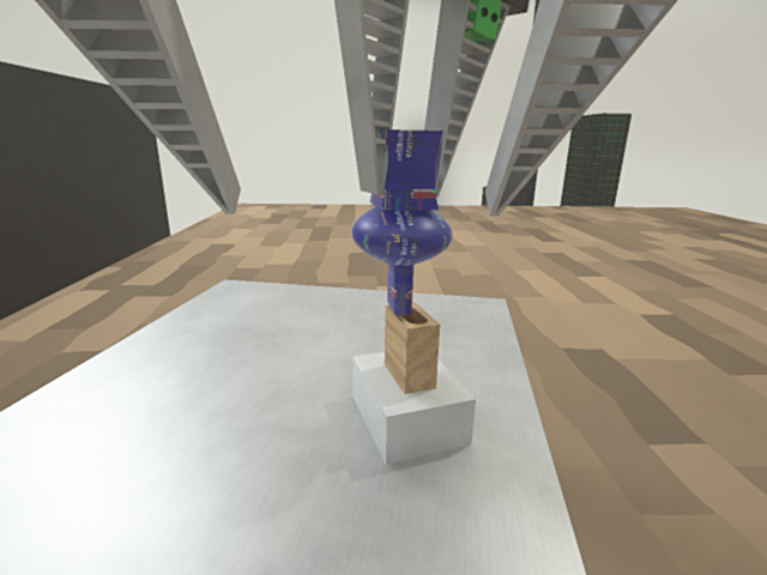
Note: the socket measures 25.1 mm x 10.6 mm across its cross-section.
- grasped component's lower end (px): [399, 307]
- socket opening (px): [411, 314]
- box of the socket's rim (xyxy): [396, 306, 427, 323]
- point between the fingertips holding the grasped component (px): [400, 194]
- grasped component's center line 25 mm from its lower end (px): [400, 262]
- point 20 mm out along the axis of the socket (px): [412, 278]
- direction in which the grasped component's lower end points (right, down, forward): [-0.02, 0.95, 0.32]
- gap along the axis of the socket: 2.6 mm
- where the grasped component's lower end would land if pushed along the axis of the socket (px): [399, 311]
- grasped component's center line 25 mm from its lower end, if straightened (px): [400, 262]
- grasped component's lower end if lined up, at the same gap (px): [411, 310]
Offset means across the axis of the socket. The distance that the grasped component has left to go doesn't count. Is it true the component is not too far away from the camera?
No
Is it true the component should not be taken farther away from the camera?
Yes
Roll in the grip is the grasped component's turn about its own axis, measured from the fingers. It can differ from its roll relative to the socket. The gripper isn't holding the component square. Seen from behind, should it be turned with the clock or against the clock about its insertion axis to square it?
It should be turned against the clock.
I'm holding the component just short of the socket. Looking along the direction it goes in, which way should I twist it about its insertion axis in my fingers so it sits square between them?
Counterclockwise
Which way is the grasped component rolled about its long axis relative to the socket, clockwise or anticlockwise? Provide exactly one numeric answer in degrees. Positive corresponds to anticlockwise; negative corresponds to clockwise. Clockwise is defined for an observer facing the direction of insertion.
-7
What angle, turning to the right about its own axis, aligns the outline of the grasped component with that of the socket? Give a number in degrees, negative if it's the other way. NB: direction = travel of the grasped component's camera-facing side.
7
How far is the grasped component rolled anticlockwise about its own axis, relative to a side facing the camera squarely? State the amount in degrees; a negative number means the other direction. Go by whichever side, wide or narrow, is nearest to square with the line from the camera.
14
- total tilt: 0 degrees
